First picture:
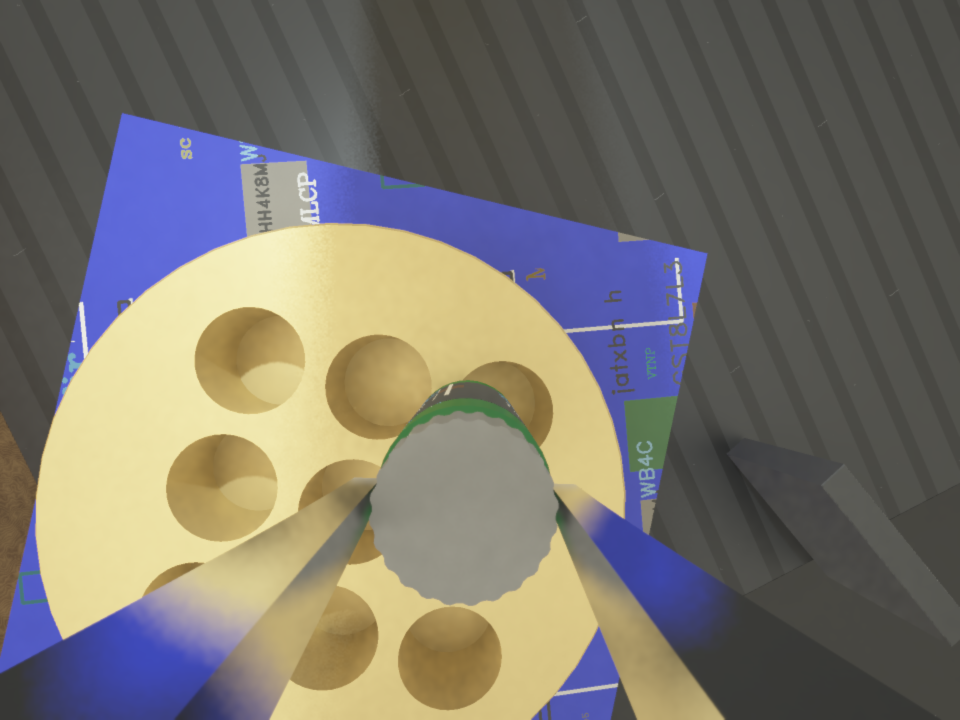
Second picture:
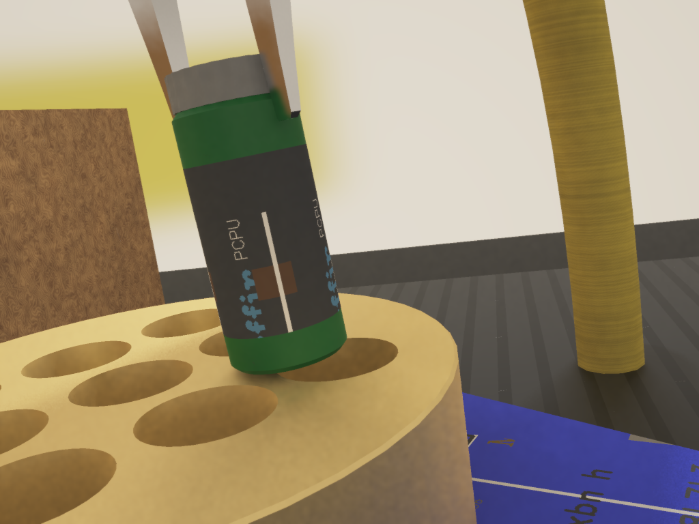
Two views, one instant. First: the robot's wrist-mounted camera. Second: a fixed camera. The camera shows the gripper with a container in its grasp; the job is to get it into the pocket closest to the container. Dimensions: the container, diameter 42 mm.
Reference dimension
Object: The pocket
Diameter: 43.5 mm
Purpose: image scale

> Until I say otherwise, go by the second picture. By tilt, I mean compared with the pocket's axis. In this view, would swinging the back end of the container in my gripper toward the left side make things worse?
Yes

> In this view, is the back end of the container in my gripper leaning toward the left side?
Yes

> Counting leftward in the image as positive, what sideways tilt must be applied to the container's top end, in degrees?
-3.5°

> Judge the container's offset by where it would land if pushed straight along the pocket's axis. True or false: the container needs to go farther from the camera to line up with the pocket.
False

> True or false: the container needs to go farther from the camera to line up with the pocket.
False

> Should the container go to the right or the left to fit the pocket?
It should go to the right.
